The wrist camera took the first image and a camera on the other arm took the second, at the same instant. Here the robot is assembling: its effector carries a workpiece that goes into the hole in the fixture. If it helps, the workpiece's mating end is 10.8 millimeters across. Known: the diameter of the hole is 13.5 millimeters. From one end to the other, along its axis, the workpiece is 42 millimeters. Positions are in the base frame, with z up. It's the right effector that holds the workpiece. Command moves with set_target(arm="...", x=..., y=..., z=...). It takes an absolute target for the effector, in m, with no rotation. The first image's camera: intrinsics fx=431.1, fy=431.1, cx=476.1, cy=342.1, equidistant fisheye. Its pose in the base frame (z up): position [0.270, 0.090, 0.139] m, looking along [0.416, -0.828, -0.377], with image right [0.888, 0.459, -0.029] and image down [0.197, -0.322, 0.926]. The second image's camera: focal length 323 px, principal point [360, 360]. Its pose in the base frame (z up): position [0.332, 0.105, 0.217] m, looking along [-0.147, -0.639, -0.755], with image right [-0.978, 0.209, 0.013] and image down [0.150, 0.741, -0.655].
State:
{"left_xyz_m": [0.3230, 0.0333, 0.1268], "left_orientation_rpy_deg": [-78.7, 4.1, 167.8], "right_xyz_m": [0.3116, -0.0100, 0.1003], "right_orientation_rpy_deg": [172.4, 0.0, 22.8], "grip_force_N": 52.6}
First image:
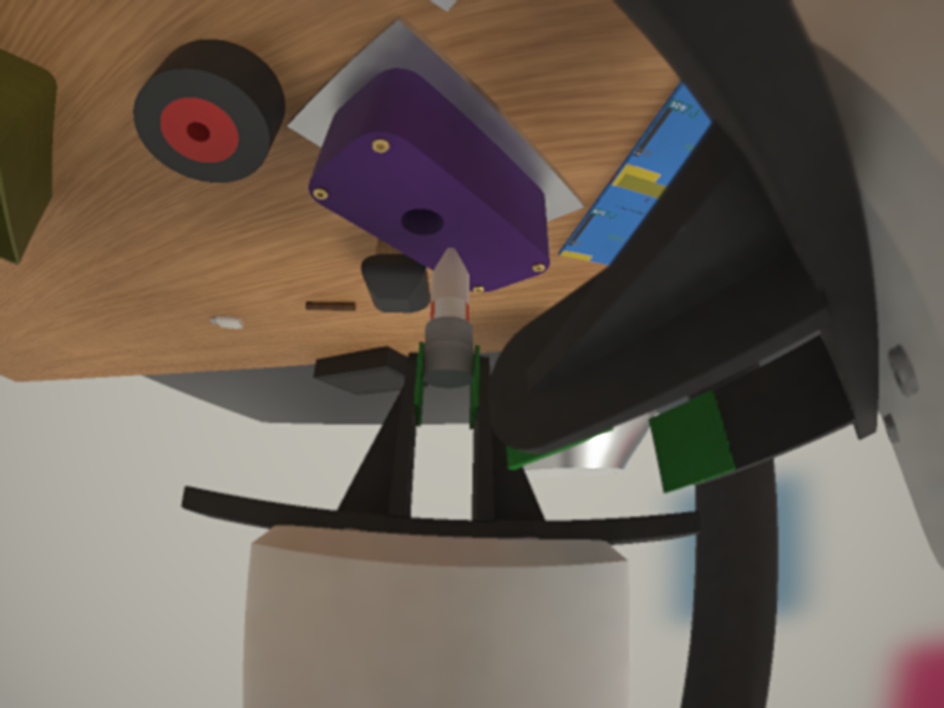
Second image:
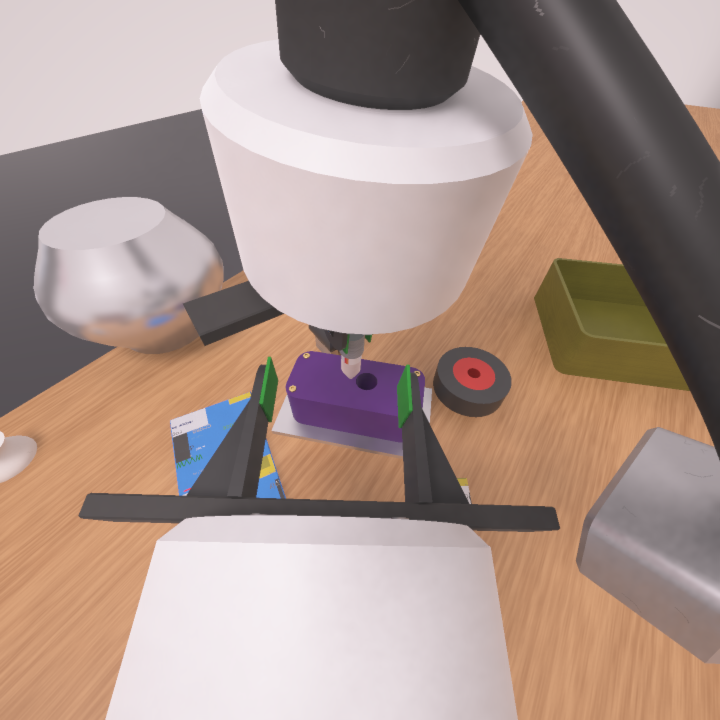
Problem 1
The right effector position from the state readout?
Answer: [0.3116, -0.0100, 0.1003]
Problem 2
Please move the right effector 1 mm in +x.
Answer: set_target(arm="right", x=0.3126, y=-0.0100, z=0.1003)
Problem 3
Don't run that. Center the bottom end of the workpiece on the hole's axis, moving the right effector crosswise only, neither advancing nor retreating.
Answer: set_target(arm="right", x=0.3016, y=-0.0106, z=0.1003)
